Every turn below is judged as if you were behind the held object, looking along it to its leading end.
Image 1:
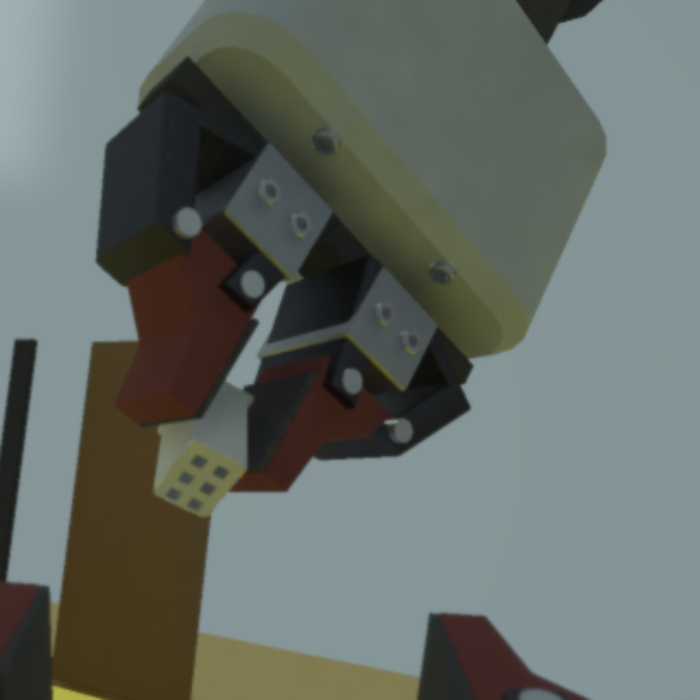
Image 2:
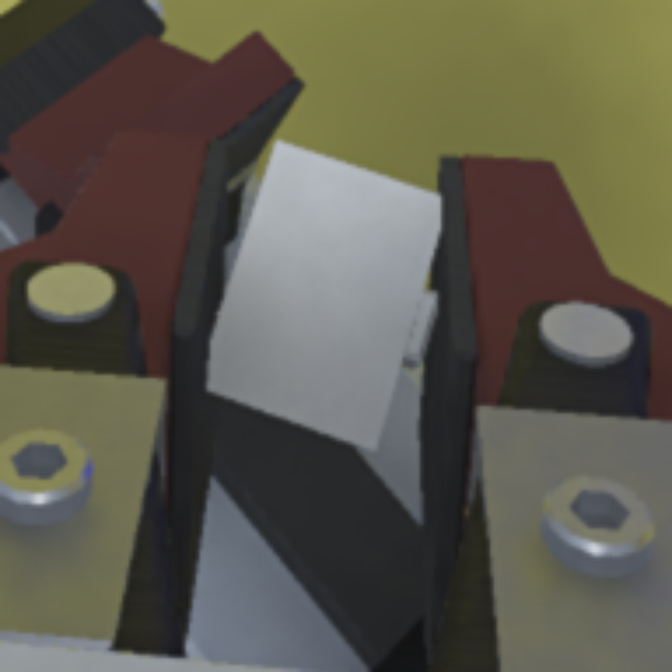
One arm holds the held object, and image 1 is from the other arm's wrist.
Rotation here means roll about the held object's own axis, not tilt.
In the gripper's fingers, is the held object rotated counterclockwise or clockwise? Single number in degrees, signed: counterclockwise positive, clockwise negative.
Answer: -15
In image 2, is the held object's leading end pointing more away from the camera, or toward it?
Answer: away
